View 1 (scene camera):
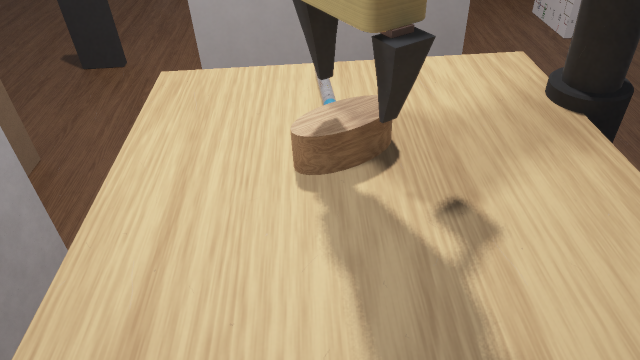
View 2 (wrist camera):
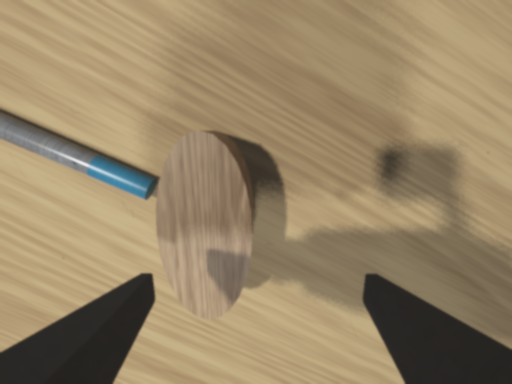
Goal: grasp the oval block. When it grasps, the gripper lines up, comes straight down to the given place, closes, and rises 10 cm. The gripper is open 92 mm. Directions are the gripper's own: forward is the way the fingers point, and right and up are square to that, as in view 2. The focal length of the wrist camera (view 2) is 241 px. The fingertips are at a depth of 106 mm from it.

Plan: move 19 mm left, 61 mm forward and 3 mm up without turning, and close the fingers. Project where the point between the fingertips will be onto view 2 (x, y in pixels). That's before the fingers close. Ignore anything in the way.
(230, 226)

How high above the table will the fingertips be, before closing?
19 mm

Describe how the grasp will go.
It's held firmly, and lifts cleanly.
